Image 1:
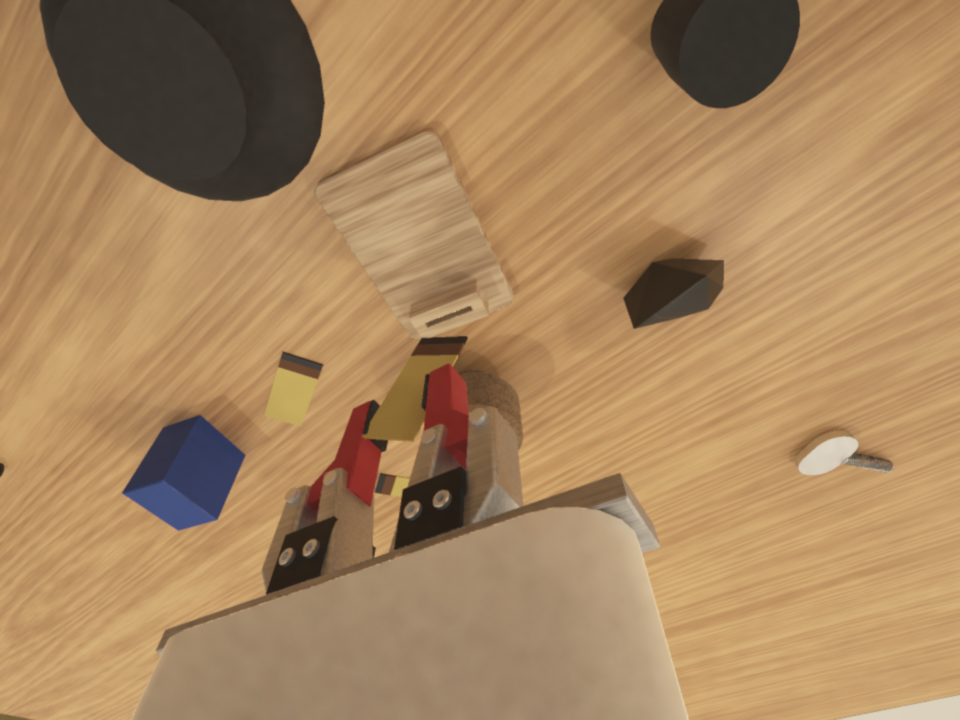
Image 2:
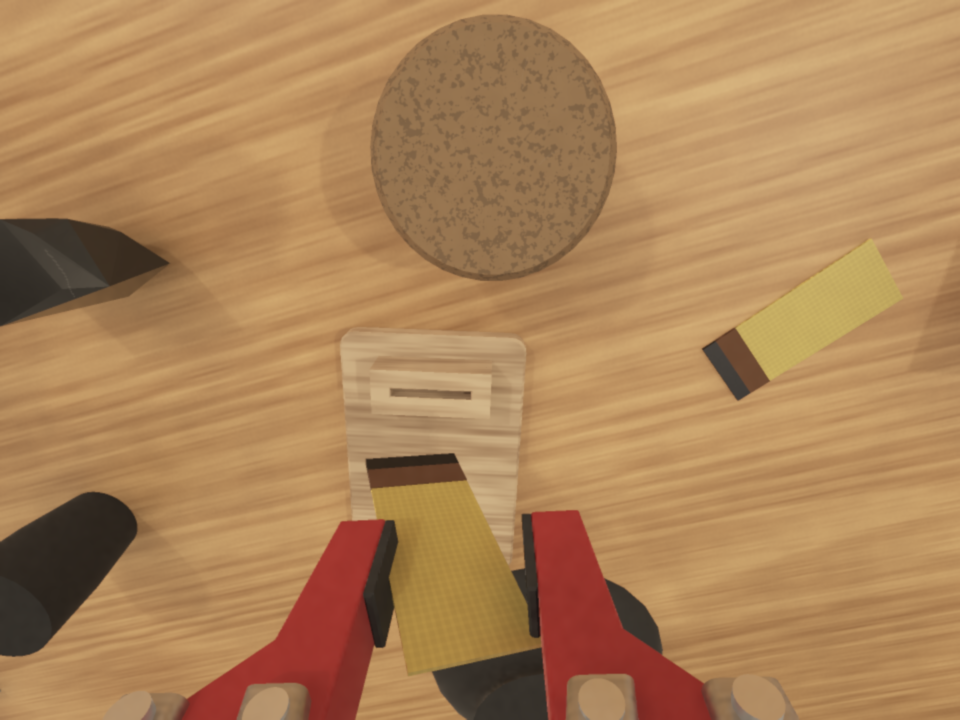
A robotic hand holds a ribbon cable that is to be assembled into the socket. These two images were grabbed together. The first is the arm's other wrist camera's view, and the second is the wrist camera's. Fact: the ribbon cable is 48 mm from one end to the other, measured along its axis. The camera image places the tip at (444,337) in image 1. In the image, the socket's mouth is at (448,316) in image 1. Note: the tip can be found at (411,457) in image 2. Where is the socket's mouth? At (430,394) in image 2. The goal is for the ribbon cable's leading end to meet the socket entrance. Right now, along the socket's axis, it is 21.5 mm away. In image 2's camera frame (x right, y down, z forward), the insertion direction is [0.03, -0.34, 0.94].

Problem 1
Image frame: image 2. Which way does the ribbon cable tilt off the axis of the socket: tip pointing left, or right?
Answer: Left
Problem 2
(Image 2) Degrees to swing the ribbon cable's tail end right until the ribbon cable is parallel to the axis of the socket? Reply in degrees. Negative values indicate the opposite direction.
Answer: -20
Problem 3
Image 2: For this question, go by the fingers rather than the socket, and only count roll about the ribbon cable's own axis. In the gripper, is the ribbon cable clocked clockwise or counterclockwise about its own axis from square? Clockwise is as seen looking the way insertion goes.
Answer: Clockwise
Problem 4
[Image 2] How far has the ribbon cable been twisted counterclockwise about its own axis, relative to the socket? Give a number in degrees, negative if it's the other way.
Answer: -6
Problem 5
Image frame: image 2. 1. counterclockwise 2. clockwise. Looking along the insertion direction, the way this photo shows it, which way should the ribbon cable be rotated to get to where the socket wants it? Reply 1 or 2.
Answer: 1
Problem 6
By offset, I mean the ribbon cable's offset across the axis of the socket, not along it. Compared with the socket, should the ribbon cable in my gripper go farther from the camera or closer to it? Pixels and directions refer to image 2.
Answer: It should go closer to the camera.
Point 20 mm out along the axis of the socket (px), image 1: (447,347)
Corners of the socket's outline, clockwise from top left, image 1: (425,323), (470,306), (472,310), (427,327)
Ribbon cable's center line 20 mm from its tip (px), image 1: (422,375)
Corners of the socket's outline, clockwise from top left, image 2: (389,388), (471,392), (470,400), (390,397)
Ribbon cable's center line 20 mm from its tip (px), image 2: (432,519)
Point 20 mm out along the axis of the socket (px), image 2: (419,432)
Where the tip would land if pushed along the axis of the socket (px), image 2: (424,413)
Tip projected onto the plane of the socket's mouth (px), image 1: (446,305)
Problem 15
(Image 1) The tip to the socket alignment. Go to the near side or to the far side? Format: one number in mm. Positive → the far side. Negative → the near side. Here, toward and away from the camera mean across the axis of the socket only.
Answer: 5.6
